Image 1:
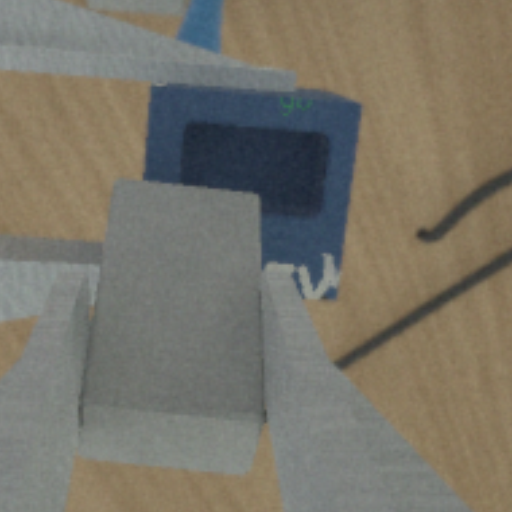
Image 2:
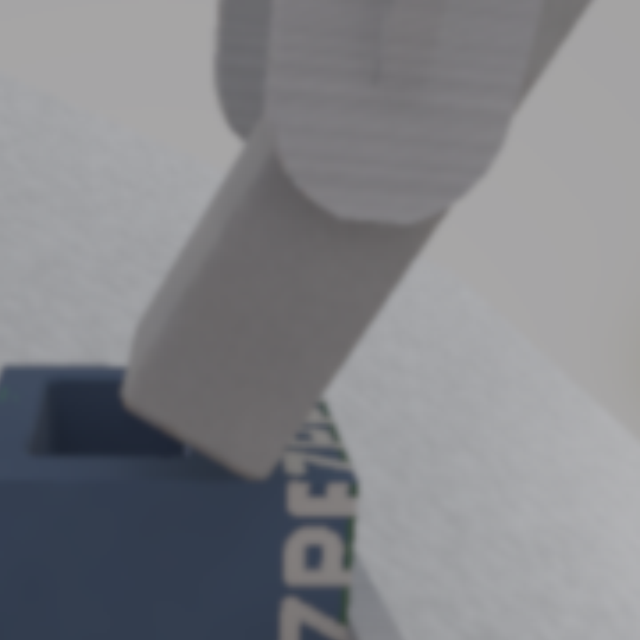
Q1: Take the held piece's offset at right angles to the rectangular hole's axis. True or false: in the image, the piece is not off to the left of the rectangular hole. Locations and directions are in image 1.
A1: False

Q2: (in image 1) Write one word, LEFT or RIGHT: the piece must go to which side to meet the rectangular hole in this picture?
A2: RIGHT

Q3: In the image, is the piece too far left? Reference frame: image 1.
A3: Yes

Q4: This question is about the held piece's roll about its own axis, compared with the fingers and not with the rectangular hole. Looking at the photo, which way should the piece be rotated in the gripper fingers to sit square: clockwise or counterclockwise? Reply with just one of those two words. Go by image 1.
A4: counterclockwise

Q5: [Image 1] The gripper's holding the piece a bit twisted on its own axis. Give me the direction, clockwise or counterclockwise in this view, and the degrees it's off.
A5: Clockwise, 6°

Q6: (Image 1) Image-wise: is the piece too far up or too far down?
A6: Too far down

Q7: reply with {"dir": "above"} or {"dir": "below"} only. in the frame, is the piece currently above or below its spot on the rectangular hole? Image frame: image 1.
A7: {"dir": "below"}

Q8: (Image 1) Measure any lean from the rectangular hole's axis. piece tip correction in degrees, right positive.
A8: -3

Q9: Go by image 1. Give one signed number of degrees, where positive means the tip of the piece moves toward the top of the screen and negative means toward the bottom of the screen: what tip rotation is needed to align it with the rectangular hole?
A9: -30

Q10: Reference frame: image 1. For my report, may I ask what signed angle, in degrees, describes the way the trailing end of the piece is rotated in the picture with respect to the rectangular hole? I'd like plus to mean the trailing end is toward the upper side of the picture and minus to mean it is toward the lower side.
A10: -30°

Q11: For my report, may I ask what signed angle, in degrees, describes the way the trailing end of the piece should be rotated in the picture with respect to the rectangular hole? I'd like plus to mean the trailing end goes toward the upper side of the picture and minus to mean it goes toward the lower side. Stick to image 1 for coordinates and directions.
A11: +30°

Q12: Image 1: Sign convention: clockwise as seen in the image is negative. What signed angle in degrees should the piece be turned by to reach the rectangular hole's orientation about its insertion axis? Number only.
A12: 2

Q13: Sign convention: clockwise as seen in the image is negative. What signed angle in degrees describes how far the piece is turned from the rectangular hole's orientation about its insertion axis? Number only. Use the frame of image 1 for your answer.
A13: -2

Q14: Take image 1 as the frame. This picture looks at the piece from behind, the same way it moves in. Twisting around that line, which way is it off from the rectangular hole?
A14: Clockwise.
